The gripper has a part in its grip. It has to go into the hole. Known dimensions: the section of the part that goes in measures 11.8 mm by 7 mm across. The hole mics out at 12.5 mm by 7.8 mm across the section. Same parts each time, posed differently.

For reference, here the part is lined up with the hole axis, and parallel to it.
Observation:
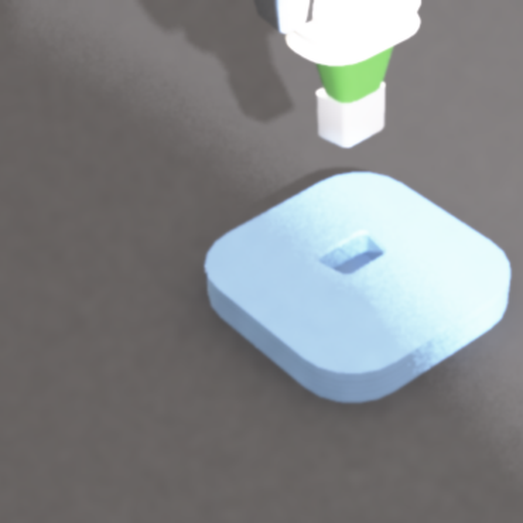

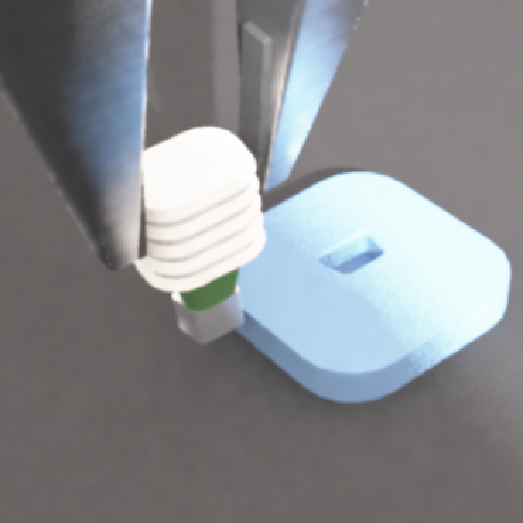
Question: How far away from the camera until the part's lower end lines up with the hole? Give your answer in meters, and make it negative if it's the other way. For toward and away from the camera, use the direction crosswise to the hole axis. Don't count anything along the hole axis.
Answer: +0.0188

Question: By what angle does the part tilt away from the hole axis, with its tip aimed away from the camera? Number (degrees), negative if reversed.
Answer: +5

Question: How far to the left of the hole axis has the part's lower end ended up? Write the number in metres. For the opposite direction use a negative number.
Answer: +0.0274
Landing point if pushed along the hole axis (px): [214, 326]

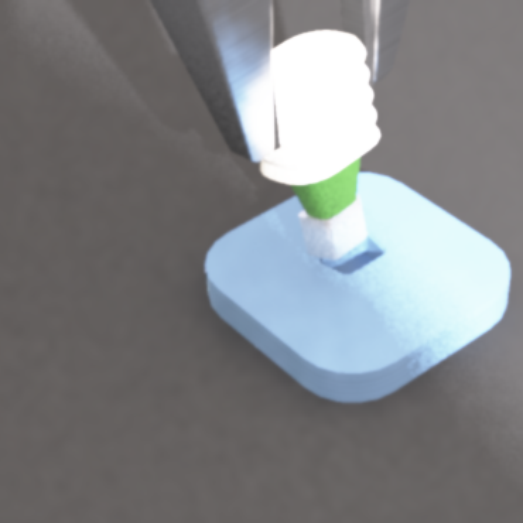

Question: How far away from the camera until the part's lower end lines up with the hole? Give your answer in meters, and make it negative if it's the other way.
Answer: +0.0043

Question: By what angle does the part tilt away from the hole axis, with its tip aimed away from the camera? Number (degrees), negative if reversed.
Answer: -7

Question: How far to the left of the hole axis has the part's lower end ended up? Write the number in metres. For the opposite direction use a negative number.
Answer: +0.0027
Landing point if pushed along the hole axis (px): [339, 267]

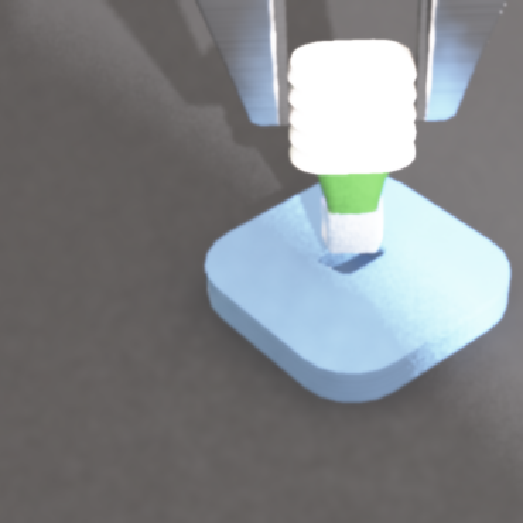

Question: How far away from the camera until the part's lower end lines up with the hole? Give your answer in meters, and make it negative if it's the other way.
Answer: +0.0001

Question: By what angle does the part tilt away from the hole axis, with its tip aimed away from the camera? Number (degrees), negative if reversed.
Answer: -8

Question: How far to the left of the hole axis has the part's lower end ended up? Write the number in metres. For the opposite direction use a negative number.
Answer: +0.0001
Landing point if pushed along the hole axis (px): [352, 253]

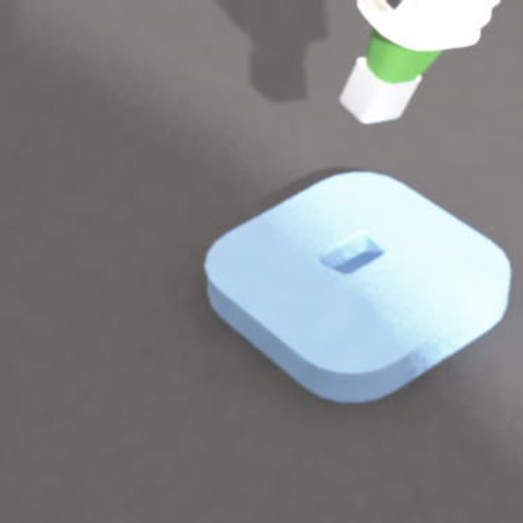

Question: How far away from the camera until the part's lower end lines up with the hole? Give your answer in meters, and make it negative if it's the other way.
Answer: -0.0032

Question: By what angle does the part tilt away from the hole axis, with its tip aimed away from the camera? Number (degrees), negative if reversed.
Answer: +2

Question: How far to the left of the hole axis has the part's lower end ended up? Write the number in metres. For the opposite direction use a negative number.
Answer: -0.0033
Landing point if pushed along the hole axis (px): [370, 242]

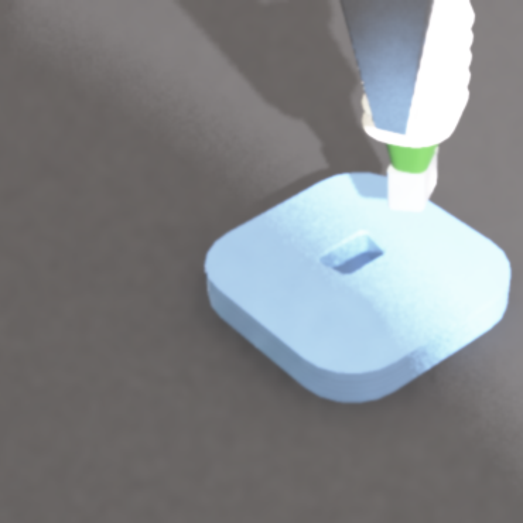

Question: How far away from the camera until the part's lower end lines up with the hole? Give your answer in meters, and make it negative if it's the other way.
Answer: -0.0057

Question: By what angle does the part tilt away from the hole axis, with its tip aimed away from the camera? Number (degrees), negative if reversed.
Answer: +2

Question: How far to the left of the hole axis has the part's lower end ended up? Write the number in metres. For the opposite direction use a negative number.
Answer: -0.0113
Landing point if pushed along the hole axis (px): [410, 235]

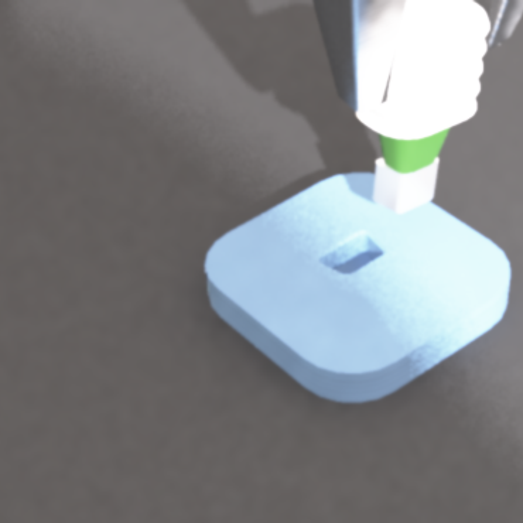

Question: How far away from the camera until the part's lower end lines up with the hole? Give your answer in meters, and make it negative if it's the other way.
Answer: -0.0073

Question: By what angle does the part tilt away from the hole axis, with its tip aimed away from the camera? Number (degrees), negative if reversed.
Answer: -3

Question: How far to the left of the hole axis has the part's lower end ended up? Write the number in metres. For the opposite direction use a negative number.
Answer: -0.0099
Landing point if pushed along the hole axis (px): [403, 230]

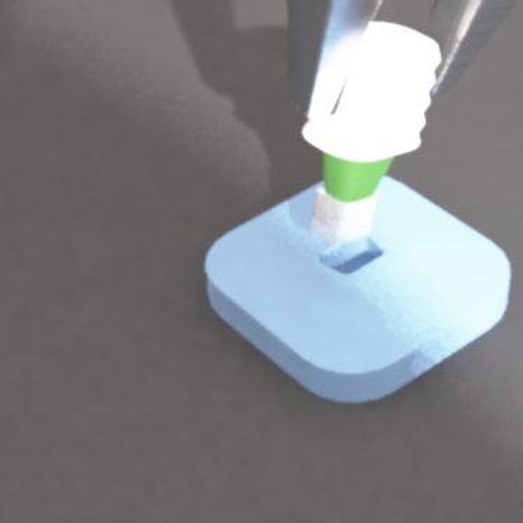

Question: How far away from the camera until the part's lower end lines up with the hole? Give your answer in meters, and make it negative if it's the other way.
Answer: +0.0006

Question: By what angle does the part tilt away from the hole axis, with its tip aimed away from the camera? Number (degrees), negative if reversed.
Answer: -11

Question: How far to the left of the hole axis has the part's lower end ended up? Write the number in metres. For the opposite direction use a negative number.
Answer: +0.0025
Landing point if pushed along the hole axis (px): [340, 255]
